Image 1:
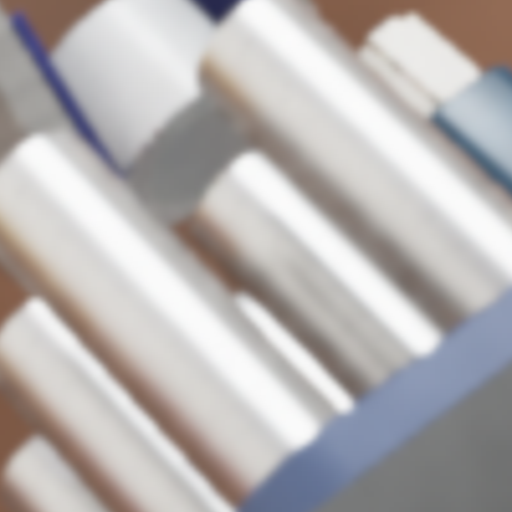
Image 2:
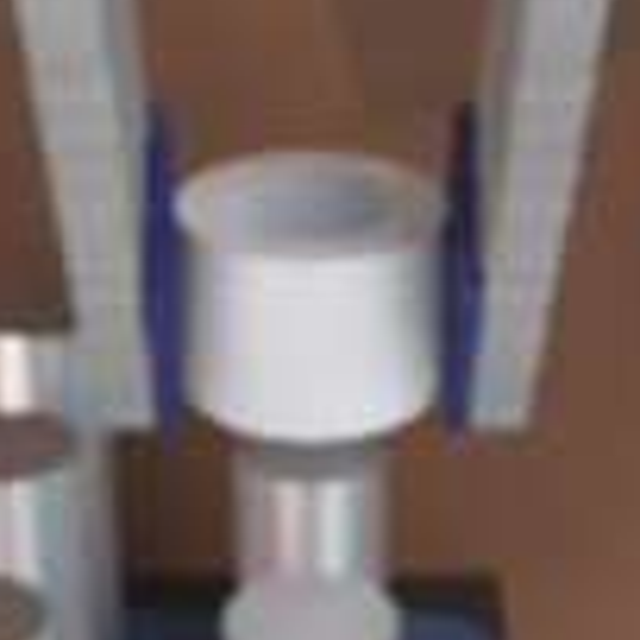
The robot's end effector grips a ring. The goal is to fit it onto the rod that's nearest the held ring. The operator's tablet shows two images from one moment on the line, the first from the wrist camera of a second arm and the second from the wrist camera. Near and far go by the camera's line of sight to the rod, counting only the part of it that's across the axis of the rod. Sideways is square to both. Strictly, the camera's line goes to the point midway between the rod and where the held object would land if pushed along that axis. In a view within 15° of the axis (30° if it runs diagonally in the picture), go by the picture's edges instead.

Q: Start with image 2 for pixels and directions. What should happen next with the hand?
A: It's lined up and straight, so slide it straight on.
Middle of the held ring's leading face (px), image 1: (199, 155)
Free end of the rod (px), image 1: (239, 197)
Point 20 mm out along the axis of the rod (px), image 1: (121, 78)
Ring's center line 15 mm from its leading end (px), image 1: (112, 67)
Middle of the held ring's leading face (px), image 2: (310, 377)
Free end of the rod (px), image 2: (311, 445)
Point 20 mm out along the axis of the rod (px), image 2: (311, 227)
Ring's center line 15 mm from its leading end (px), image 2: (311, 208)
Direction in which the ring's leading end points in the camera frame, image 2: [0.01, 0.82, 0.57]
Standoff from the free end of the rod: 6.7 mm
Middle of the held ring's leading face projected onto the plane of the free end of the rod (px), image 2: (310, 447)
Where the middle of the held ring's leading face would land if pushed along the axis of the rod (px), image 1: (239, 196)
